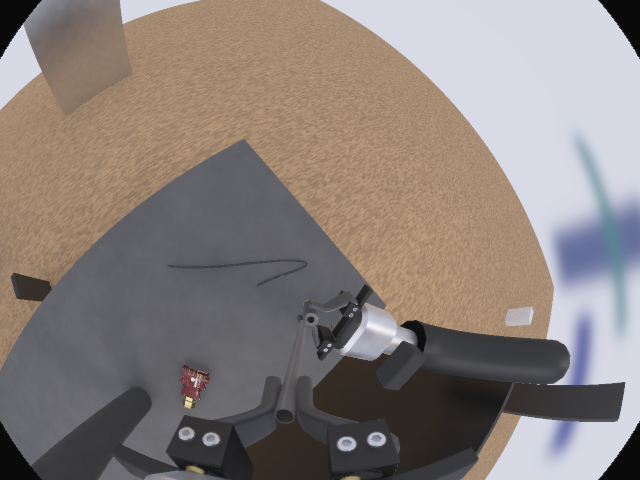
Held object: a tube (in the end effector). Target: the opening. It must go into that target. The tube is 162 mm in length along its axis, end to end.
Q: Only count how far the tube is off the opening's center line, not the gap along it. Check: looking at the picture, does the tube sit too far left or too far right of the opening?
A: Too far left
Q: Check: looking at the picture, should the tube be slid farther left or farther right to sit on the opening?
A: Farther right
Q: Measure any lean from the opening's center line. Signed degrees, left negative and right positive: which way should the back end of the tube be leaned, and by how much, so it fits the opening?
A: +2°
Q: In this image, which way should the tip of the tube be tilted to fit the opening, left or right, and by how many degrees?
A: Left, 2 degrees
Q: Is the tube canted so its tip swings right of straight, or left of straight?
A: Right
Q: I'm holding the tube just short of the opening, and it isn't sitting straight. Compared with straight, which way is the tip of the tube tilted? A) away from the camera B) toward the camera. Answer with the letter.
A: A
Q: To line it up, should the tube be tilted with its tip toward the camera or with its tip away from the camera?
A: Tilt it 18° with its tip toward the camera.
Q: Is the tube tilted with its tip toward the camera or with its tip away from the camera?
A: It's tilted 18° with its tip away from the camera.
